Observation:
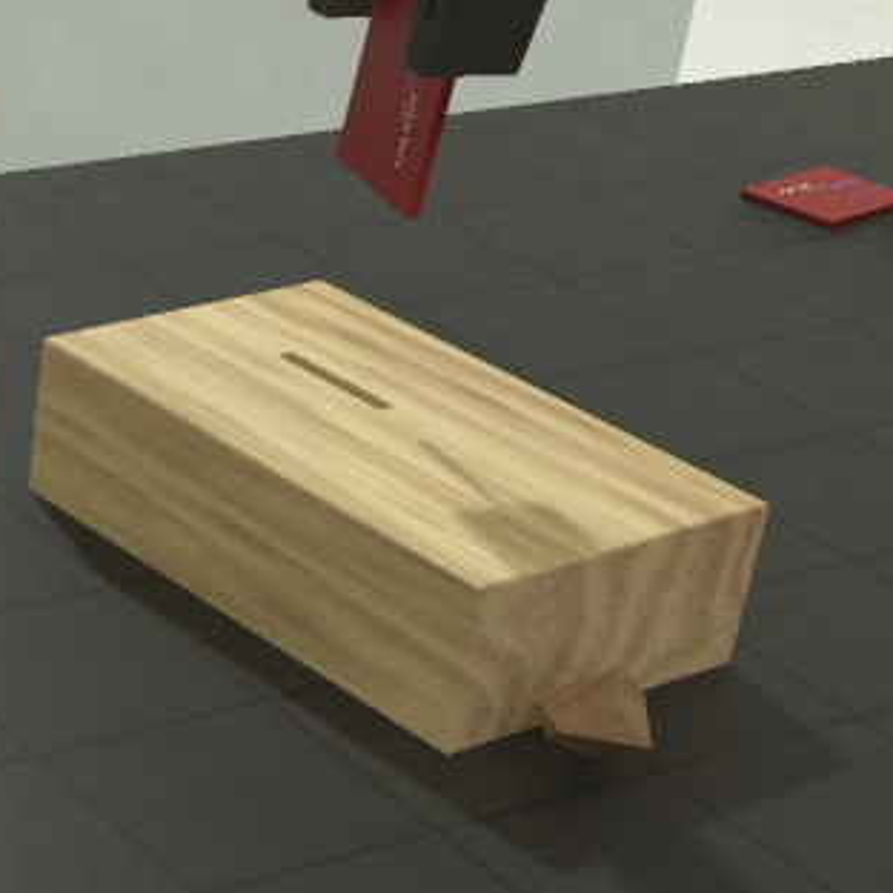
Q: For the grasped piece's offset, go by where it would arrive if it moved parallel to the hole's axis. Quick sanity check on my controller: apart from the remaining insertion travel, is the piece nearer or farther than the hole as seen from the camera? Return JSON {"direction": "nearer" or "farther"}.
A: {"direction": "farther"}
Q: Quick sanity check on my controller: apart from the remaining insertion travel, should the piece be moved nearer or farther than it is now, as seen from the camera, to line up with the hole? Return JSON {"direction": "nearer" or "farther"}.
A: {"direction": "nearer"}
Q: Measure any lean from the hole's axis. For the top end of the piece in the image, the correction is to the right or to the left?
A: left
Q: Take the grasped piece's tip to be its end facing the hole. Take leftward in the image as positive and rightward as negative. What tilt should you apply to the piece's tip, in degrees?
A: -5°
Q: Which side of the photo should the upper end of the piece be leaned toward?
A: The left.
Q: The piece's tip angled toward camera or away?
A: away
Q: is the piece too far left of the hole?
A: no
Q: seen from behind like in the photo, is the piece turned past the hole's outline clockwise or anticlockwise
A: clockwise
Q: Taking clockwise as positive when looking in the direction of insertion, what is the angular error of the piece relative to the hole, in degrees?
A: 14°
